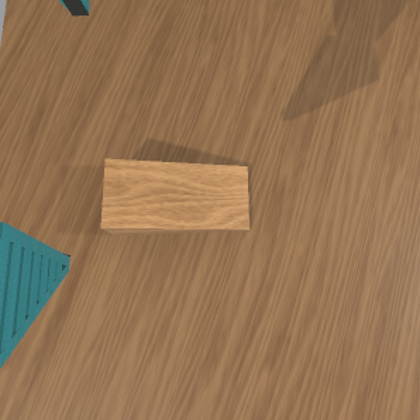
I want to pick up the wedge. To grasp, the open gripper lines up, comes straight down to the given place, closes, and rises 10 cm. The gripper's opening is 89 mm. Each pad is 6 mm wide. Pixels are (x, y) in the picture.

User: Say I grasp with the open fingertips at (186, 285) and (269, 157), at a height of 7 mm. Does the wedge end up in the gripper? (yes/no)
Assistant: no
